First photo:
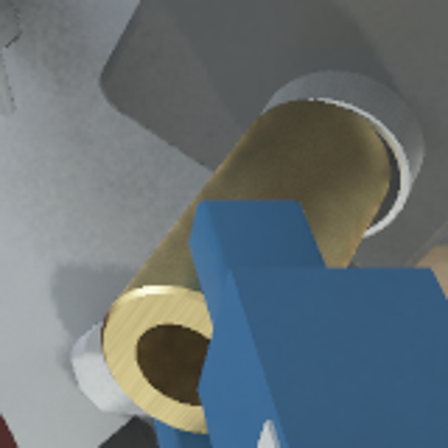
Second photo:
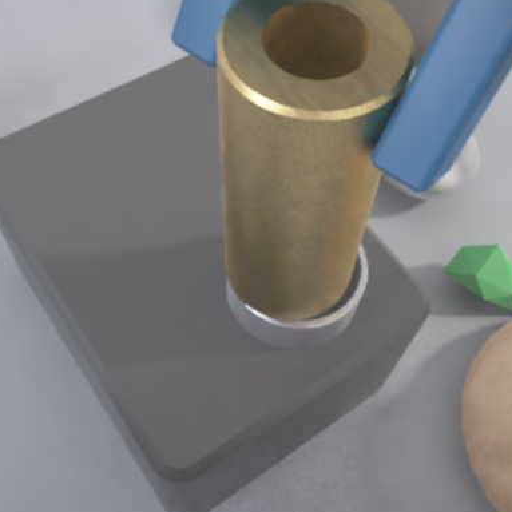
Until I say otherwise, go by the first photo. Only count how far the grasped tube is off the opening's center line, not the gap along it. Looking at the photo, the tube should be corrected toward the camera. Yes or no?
No
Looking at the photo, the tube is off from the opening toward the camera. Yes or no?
Yes
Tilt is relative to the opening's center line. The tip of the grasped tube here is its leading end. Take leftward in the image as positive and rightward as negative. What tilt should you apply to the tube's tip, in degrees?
2°
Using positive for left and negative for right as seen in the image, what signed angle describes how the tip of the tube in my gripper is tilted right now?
-2°
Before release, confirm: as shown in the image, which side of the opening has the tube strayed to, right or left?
Left
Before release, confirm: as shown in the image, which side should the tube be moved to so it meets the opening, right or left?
Right
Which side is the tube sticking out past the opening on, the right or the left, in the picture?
left
